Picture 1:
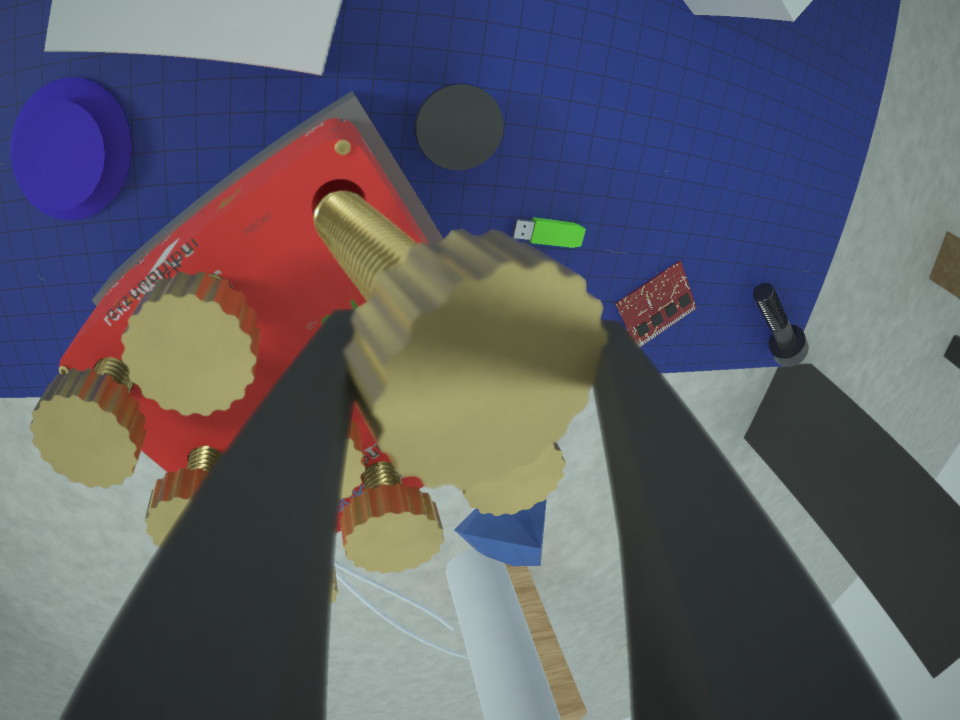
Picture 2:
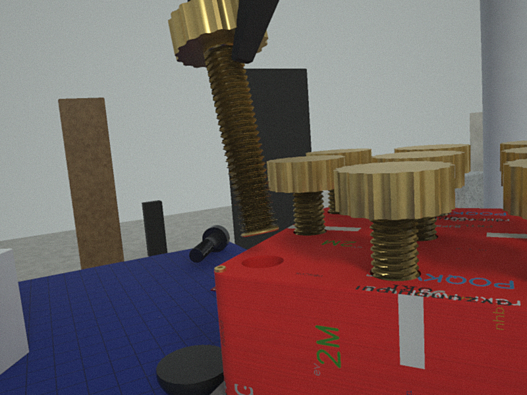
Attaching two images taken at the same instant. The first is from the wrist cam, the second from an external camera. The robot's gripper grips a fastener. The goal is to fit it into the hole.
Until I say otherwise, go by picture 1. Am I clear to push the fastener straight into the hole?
Not yet. Swing the fastener's back end 13 degrees left, pivoting on its tip. Then slide it straight in.
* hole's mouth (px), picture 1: (339, 205)
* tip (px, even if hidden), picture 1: (340, 216)
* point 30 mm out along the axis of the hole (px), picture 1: (341, 231)
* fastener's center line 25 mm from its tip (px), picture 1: (359, 237)
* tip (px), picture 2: (260, 233)
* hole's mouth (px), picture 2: (262, 261)
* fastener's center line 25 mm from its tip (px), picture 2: (250, 184)
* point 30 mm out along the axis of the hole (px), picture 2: (258, 202)
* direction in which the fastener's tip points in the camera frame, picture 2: [0.20, 0.98, -0.05]
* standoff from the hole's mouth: 14.5 mm
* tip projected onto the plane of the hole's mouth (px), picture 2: (262, 261)
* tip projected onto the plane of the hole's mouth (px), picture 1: (339, 205)
